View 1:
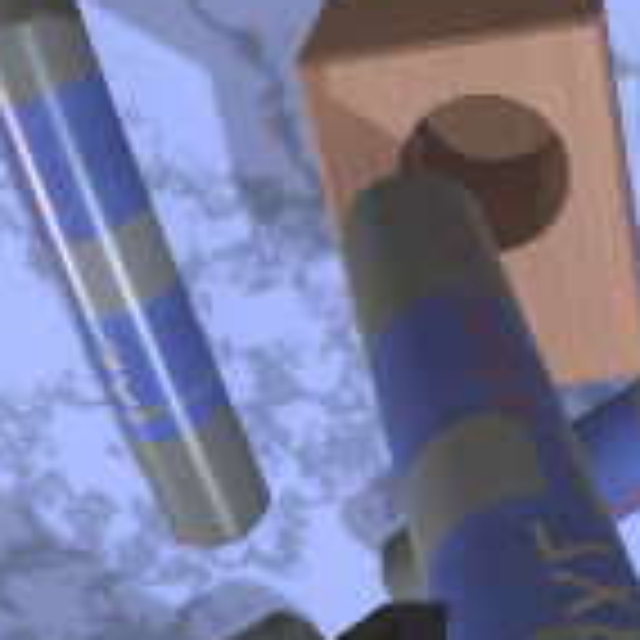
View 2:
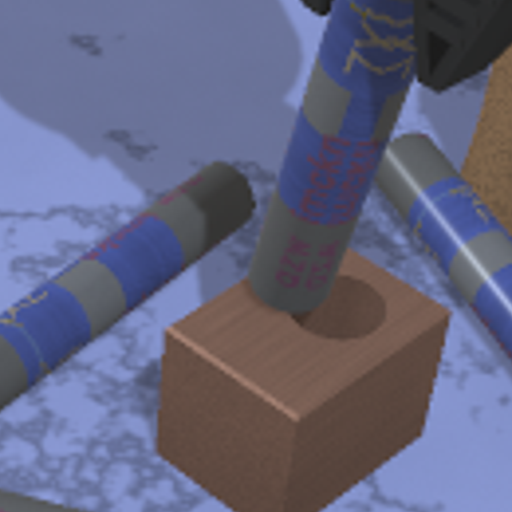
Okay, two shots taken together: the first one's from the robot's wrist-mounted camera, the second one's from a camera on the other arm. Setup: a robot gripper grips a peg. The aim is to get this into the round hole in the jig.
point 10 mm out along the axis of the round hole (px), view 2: (344, 259)
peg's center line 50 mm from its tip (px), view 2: (363, 70)
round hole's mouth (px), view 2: (336, 306)
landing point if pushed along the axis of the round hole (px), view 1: (409, 220)
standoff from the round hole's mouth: 0.001 m
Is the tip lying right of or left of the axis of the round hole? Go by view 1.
left
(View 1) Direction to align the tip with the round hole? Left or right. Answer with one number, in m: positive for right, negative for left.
+0.006
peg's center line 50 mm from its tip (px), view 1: (519, 555)
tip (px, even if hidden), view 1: (408, 227)
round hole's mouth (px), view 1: (484, 175)
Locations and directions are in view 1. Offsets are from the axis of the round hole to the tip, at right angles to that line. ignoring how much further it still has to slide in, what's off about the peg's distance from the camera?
it's too far
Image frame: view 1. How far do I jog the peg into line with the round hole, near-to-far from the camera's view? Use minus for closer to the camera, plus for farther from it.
-6 mm
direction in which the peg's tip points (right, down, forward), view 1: [-0.26, -0.43, 0.87]
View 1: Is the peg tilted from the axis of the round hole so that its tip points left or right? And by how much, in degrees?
left, 14°
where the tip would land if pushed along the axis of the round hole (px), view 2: (286, 292)
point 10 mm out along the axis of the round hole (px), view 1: (479, 219)
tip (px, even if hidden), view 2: (287, 286)
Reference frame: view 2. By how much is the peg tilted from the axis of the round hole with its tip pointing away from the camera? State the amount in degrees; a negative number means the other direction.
+12
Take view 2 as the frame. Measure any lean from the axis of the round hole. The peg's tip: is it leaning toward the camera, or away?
away
